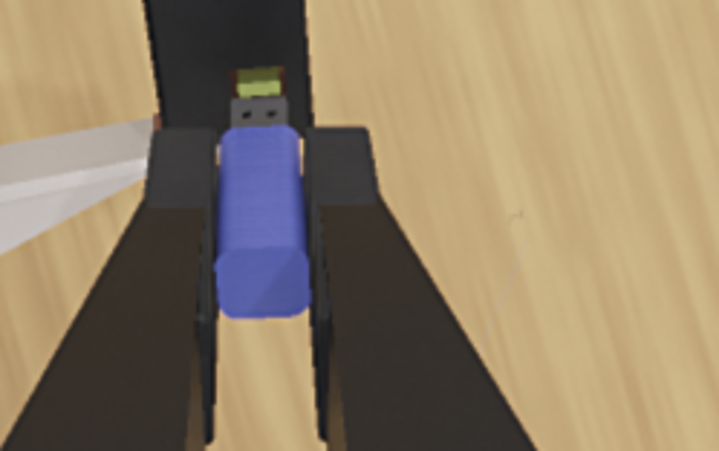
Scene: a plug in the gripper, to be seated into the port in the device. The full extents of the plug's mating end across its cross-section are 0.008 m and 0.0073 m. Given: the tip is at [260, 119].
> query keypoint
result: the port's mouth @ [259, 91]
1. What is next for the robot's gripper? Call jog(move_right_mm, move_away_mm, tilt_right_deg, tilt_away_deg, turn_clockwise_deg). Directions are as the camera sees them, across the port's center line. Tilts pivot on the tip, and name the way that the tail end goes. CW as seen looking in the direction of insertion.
jog(-0.1, -0.1, 0, 0, -2)
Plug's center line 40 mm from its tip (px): [263, 268]
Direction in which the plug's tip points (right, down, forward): [-0.03, -0.53, 0.85]
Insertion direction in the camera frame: [-0.03, -0.53, 0.85]
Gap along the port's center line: 9 mm
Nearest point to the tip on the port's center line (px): [259, 118]
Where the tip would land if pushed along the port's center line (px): [260, 91]
